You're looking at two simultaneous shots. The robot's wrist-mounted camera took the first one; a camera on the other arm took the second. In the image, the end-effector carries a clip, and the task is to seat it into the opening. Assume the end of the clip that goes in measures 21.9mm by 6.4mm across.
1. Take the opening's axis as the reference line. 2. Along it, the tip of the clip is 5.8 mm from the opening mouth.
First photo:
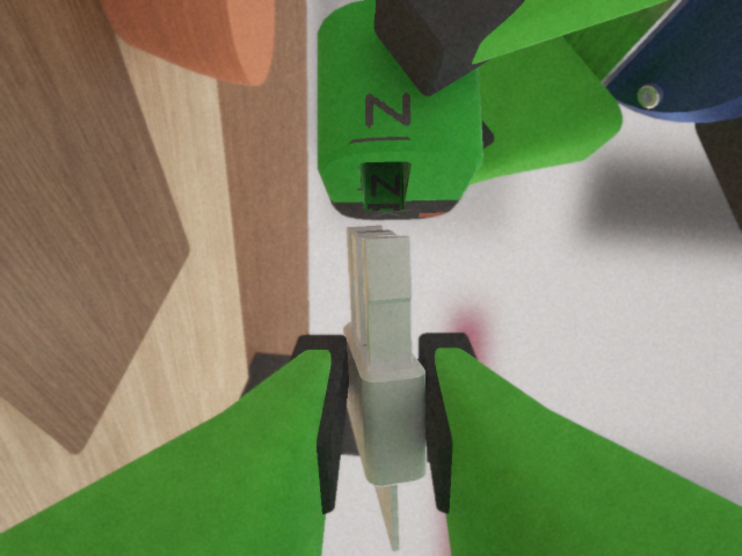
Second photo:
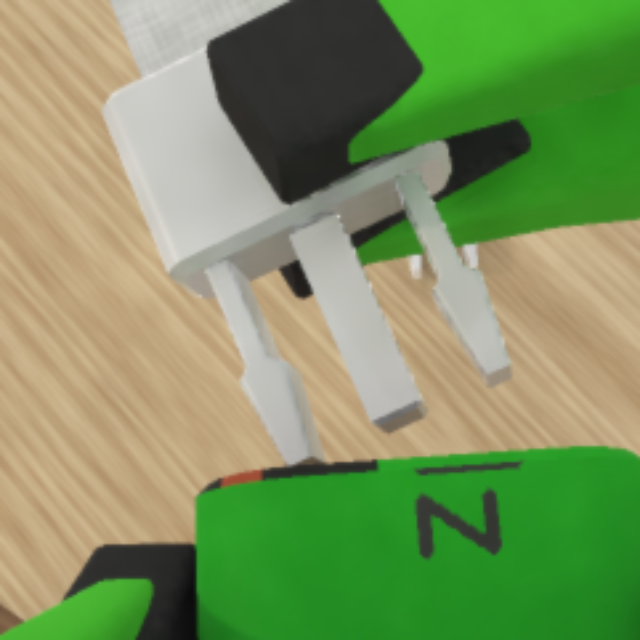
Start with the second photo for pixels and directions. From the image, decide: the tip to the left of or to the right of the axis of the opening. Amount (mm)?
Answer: Left, 2.5 mm
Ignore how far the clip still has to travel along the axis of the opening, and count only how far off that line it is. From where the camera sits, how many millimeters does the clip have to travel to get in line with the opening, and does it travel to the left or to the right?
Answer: 2.5 mm, to the right
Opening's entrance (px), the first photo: [384, 190]
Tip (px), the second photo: [403, 421]
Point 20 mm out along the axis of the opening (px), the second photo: [418, 252]
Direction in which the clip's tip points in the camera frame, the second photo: [0.40, 0.90, -0.19]
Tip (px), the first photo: [373, 231]
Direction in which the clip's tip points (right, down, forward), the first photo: [-0.04, -0.98, -0.21]
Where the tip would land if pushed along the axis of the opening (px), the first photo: [373, 195]
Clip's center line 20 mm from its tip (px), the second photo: [310, 214]
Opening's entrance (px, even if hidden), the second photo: [439, 484]
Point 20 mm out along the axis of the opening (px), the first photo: [387, 321]
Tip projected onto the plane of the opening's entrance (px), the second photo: [408, 490]
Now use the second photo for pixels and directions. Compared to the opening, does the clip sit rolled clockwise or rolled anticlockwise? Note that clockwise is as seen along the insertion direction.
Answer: Clockwise
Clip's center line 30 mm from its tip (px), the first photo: [380, 404]
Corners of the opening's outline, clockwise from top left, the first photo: [357, 162], [412, 161], [403, 210], [364, 211]
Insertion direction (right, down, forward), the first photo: [-0.02, -0.99, 0.12]
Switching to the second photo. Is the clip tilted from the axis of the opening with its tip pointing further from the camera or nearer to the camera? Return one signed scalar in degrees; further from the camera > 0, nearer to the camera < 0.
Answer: +3
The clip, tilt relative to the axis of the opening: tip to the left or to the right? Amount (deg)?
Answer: Right, 19°
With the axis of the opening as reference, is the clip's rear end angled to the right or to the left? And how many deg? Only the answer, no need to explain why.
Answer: Left, 19°
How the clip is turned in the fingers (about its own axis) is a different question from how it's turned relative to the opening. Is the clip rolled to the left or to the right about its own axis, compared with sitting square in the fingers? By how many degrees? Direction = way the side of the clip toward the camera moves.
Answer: Left, 12°
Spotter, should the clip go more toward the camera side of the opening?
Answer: Yes
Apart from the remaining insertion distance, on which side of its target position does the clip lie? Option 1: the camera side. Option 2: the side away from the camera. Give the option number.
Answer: 2
